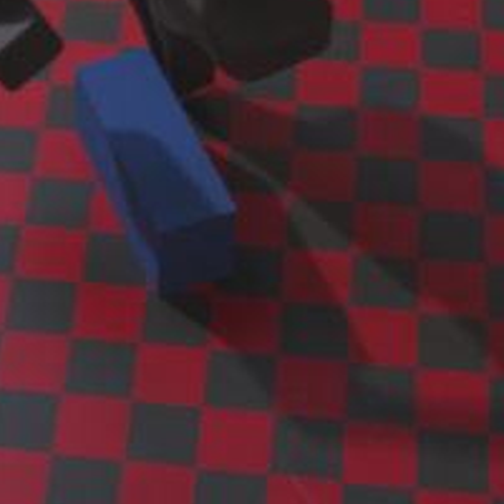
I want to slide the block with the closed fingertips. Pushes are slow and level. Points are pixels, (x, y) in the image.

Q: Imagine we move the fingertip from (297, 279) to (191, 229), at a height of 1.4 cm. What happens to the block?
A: It slides, and turns clockwise by about 15° (seen from above).
